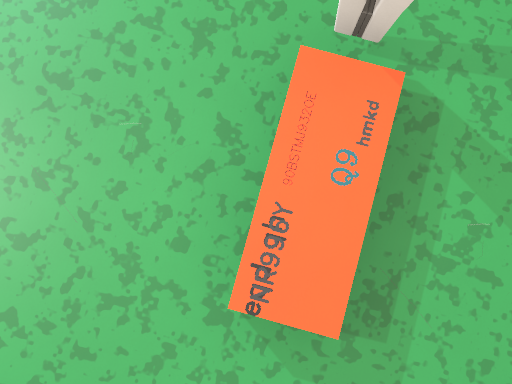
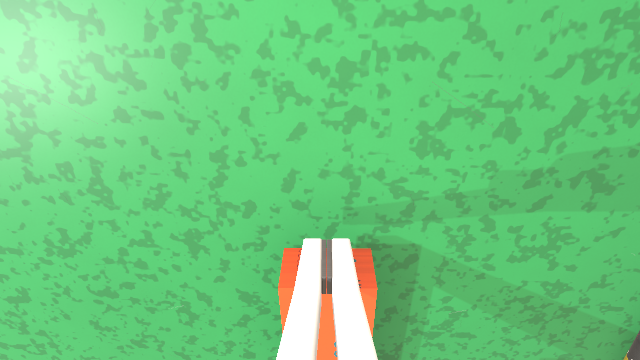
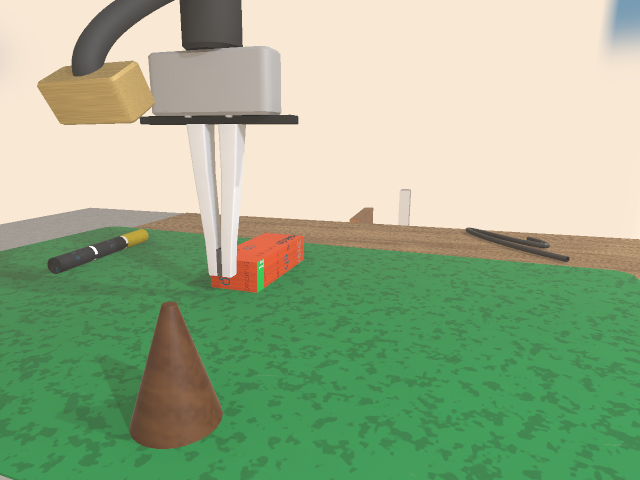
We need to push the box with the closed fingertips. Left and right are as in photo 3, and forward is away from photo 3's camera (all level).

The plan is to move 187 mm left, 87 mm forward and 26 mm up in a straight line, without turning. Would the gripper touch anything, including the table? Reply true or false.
false
